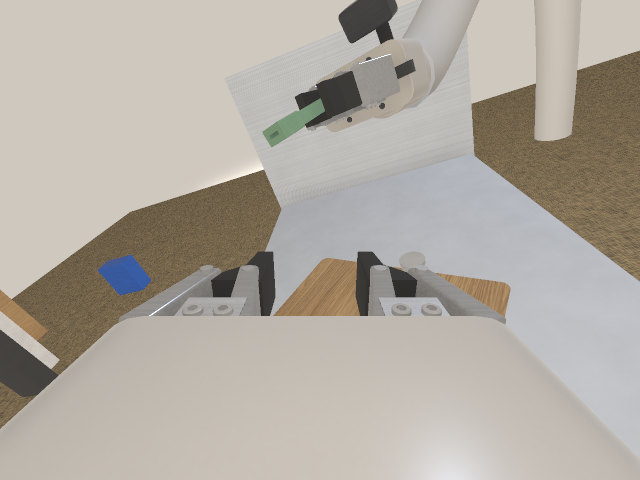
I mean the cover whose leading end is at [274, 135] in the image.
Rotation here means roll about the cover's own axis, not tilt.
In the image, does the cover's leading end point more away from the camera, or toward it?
toward
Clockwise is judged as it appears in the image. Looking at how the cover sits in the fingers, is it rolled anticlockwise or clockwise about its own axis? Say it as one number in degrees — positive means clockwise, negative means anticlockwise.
-5
